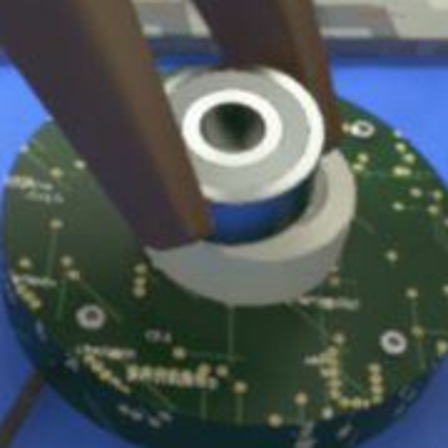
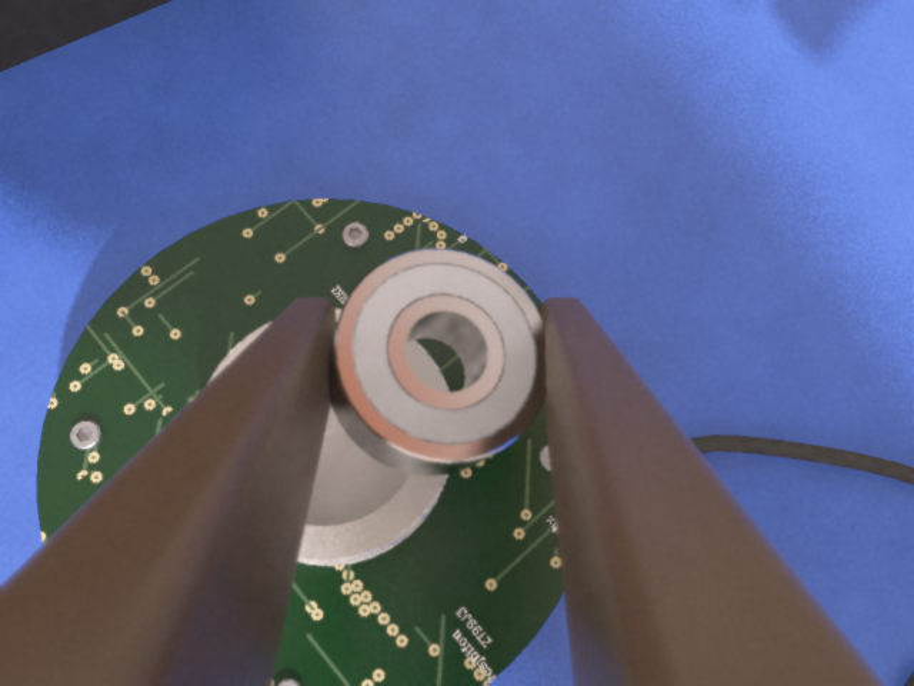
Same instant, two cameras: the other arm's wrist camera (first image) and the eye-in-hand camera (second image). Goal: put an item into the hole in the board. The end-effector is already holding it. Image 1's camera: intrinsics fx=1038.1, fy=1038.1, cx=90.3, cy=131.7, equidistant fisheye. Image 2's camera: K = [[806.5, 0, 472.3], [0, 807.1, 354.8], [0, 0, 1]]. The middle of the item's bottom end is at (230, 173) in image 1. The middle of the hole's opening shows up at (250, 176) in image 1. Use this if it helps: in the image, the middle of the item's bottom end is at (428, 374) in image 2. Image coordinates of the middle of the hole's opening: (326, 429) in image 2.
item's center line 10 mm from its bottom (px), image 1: (232, 134)
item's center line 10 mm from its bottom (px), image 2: (443, 355)
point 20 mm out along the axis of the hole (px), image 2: (313, 399)
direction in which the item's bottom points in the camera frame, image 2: [-0.26, 0.28, 0.92]
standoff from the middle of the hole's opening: 0.015 m
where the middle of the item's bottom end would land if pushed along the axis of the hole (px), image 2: (425, 398)
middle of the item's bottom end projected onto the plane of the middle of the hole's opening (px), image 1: (217, 232)
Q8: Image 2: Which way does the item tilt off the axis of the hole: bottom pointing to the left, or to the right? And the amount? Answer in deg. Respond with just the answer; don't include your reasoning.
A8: left, 10°
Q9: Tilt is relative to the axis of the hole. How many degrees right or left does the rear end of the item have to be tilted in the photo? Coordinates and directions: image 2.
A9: 10° left.
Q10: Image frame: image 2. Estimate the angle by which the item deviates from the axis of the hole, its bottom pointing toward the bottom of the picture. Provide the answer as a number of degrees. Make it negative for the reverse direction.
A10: 0
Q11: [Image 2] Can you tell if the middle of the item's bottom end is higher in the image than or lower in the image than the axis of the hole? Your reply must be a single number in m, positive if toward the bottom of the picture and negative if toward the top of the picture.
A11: -0.005
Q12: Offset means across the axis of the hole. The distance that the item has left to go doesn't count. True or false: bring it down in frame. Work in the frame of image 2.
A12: True
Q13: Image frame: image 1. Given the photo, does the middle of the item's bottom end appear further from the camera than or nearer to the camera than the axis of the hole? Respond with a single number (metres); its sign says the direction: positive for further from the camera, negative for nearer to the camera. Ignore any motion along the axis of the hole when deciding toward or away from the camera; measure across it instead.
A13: -0.016
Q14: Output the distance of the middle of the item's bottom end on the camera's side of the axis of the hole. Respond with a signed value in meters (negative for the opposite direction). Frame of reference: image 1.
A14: 0.016
